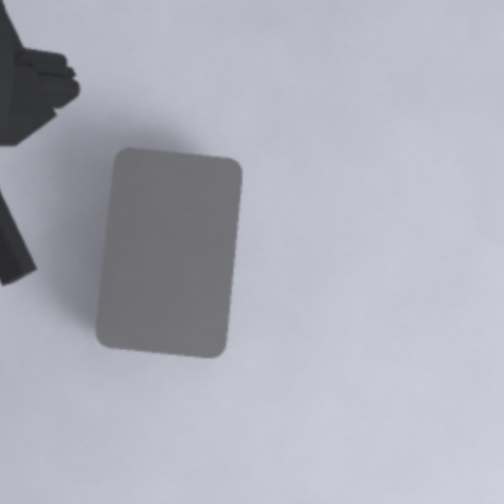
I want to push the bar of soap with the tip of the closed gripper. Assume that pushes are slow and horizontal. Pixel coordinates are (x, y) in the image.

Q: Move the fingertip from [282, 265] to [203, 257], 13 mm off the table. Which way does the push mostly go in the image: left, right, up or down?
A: left

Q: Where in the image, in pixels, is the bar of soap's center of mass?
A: [168, 253]

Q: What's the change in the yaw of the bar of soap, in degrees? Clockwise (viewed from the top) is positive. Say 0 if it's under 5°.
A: 0
